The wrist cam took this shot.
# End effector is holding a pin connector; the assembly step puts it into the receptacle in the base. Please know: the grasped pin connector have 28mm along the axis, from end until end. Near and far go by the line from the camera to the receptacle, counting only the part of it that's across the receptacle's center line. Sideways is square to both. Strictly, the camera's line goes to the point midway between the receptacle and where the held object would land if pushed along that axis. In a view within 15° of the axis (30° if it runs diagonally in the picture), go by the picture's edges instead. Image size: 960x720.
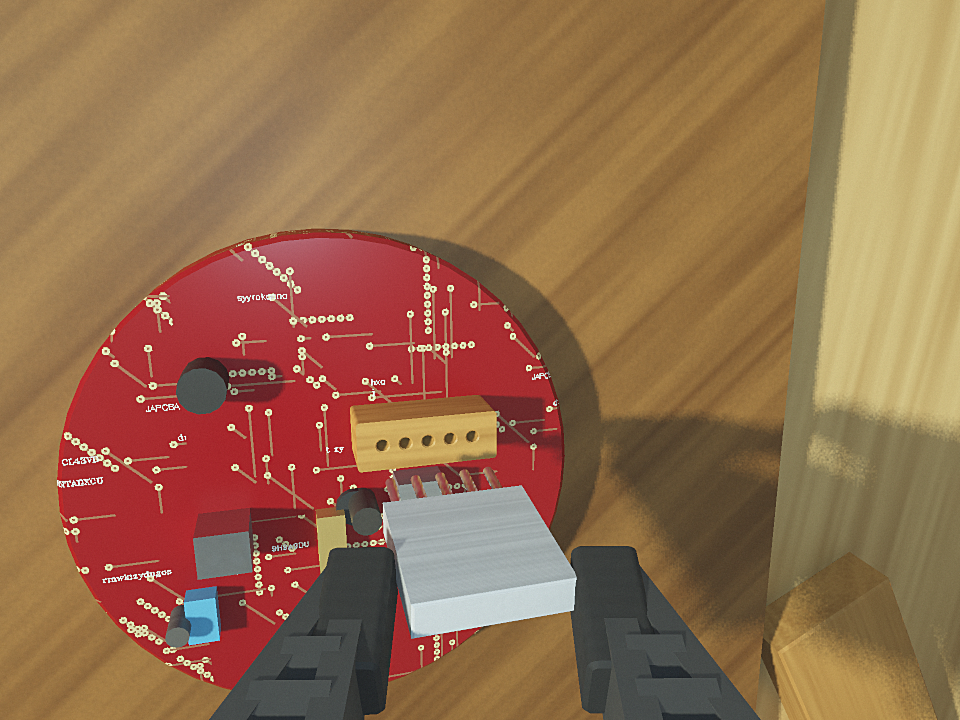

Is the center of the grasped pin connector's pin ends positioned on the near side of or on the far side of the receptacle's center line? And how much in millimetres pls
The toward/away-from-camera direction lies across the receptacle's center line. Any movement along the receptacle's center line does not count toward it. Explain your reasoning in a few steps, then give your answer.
Tip at [439, 476], receptacle at [428, 441]
Gap along the axis ≈ 10.3 mm
Pushed straight in, it lands at [425, 450]
Its miss has a component of 7.0 px to the far side
Scale that way ≈ 5.99 px/mm
Offset = 7.0 / 5.99 = 1.2 mm
Answer: Far side, 1.2 mm
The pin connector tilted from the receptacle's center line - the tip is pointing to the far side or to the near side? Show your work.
If it were straight, the pin connector would be seen about 26° from end-on
It's seen about 33° from end-on
Its tail end leans 33 - 26 = 7° to the far side, so its tip points to the near side
Answer: Near side
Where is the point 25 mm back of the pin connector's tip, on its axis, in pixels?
[488, 590]
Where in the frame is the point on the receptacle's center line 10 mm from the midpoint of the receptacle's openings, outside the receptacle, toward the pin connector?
[442, 465]
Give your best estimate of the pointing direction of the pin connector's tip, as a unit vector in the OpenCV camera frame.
[-0.27, -0.36, 0.89]
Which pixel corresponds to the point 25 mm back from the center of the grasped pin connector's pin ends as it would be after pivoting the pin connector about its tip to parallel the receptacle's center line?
[487, 564]
